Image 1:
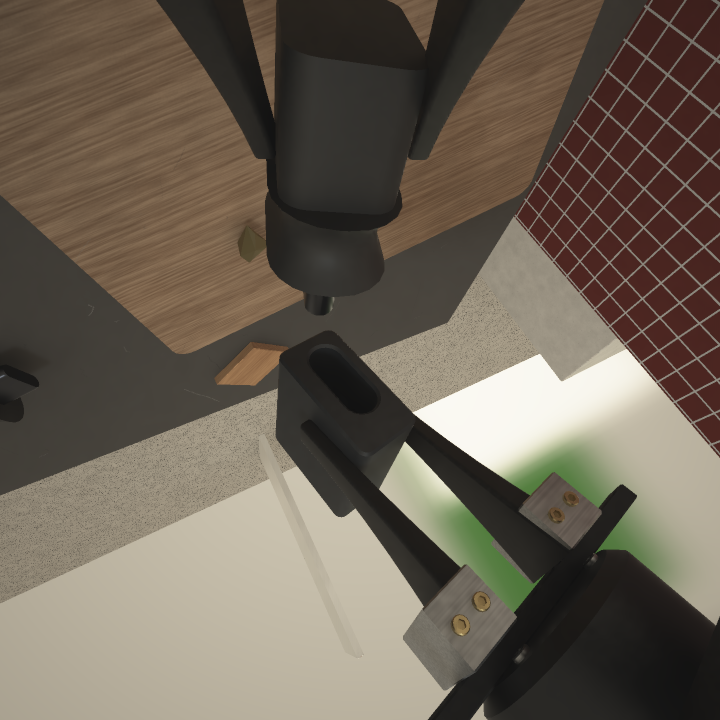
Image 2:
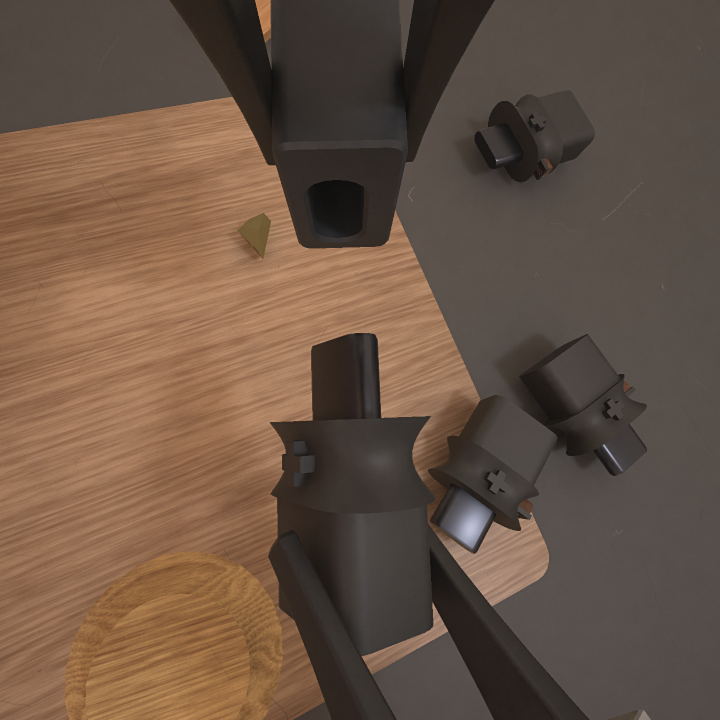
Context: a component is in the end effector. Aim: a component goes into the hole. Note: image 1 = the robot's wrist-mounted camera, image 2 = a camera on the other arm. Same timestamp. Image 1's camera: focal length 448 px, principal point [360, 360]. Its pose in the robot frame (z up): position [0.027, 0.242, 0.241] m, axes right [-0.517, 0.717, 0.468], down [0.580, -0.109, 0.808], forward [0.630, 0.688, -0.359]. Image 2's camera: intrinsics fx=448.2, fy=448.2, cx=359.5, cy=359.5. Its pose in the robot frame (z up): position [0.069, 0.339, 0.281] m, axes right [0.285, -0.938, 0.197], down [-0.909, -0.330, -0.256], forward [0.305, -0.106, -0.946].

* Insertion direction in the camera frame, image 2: [-0.04, -0.99, 0.13]
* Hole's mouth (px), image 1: [343, 377]
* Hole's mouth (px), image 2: [337, 216]
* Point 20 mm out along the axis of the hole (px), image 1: [352, 340]
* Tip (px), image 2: [342, 341]

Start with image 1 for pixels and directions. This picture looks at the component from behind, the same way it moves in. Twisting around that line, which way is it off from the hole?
Clockwise.

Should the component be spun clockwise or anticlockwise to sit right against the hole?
anticlockwise
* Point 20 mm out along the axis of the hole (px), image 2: [340, 297]
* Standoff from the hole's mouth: 27 mm

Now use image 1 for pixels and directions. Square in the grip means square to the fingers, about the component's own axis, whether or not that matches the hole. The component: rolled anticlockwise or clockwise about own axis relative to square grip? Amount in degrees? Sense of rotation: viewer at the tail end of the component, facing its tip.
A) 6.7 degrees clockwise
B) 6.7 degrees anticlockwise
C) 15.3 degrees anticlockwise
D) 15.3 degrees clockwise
B

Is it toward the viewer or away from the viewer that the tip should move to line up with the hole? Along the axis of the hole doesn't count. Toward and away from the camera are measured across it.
Toward

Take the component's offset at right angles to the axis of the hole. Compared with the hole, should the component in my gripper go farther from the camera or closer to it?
It should go closer to the camera.
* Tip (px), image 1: [315, 285]
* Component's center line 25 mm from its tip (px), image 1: [324, 218]
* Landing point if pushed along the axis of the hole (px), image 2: [338, 247]
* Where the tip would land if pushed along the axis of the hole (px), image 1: [308, 339]
